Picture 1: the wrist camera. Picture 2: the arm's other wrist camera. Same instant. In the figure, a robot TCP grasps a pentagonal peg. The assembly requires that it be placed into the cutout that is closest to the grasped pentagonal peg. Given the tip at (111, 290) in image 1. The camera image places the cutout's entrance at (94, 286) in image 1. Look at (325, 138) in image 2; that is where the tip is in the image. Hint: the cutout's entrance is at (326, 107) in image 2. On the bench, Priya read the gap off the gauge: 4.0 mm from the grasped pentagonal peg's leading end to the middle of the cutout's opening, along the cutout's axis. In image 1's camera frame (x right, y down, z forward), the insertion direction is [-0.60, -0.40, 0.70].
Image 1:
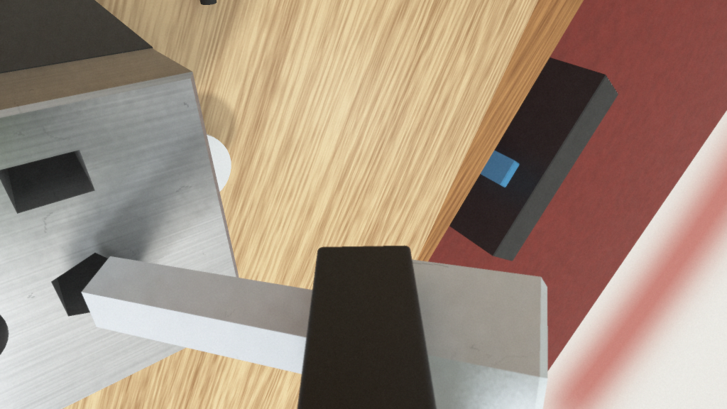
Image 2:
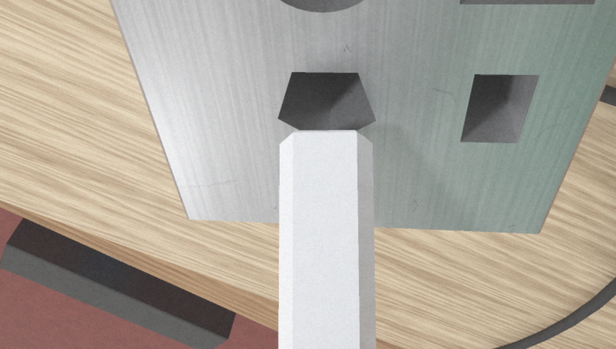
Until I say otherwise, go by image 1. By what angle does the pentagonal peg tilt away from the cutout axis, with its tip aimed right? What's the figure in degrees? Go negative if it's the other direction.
-34.6
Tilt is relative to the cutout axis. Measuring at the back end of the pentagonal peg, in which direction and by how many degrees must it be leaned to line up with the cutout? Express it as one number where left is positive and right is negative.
+34.6°
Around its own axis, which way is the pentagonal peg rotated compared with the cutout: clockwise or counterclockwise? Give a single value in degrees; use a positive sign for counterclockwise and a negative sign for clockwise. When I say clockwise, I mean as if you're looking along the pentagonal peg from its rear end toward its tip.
-1.7
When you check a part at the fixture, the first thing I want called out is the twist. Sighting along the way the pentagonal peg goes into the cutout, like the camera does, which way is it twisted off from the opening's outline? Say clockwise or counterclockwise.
clockwise
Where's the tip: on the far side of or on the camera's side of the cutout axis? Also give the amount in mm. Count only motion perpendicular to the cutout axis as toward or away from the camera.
0 mm
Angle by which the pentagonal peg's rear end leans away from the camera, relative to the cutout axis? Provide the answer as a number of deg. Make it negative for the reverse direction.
-3.6
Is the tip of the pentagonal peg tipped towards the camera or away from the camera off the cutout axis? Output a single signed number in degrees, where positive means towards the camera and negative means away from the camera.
-3.6
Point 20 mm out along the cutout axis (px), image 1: (117, 346)
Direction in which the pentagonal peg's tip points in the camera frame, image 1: [-0.94, -0.09, 0.31]
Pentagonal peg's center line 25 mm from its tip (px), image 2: (326, 319)
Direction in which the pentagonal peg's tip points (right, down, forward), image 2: [0.00, -0.99, 0.13]
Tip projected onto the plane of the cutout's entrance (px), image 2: (327, 119)
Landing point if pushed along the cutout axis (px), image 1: (106, 280)
